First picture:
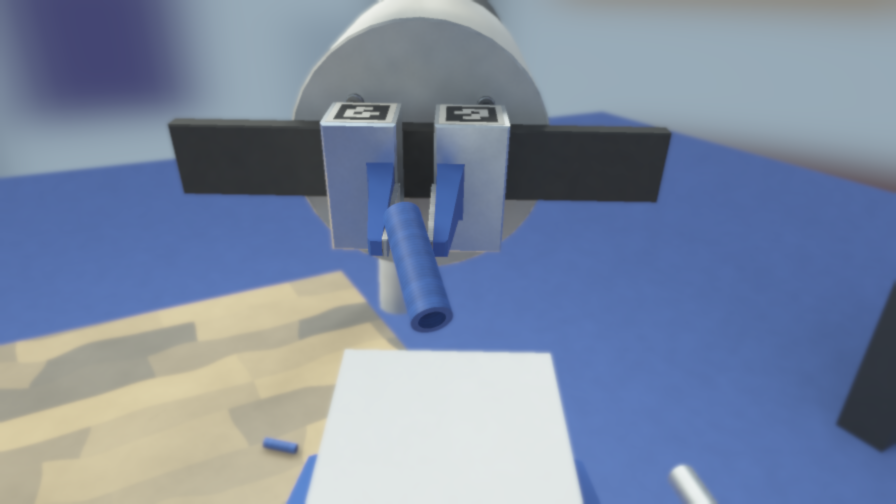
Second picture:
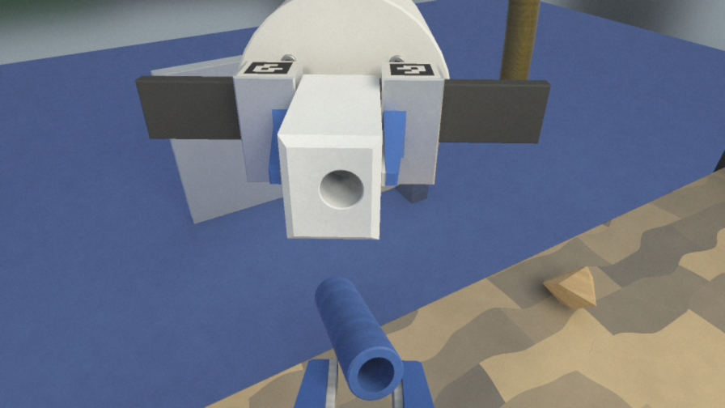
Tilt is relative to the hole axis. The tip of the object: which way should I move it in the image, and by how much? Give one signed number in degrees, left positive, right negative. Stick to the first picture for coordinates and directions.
16°
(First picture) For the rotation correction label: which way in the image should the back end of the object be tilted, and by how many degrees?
Right, 16°
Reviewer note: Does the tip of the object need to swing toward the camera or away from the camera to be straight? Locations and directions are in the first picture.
The tip needs to swing 19° toward the camera.
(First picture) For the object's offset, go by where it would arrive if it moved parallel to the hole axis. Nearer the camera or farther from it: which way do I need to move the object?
Nearer the camera.
